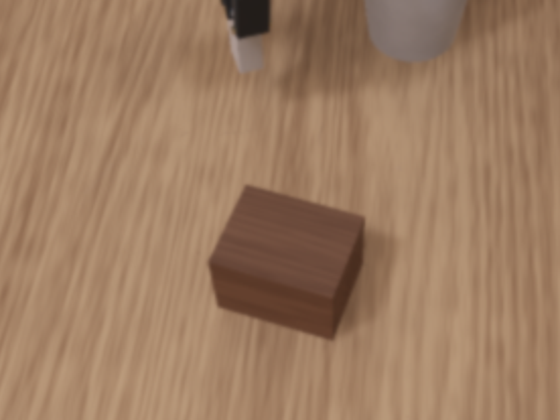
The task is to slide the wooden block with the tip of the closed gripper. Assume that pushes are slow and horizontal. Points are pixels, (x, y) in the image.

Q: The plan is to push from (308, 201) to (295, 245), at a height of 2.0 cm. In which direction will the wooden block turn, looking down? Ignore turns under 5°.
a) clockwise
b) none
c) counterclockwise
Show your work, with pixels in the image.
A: In the image, it goes mostly down.
The center of mass is at (289, 262).
The push's line passes through the center of mass.
Pushing down, through the center of mass, slides it with almost no turn.
Answer: b
